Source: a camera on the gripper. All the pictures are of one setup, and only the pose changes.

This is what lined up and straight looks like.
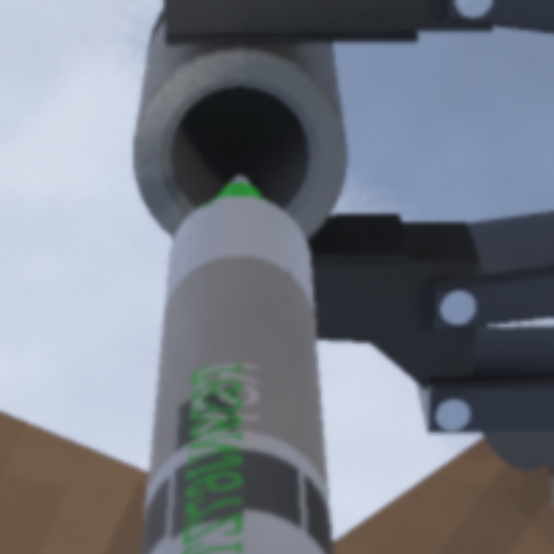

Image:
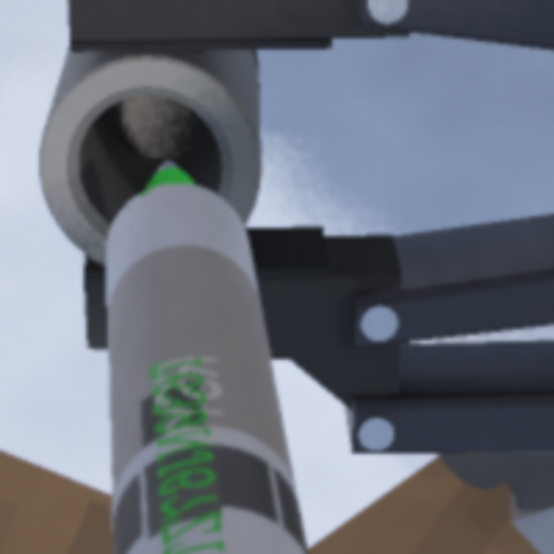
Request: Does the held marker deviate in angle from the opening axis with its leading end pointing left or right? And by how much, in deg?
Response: 4° left
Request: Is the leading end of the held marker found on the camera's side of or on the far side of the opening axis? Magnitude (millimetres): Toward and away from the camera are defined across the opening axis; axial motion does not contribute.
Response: 1 mm to the camera's side
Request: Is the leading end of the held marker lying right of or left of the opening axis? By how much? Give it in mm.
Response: 2 mm right
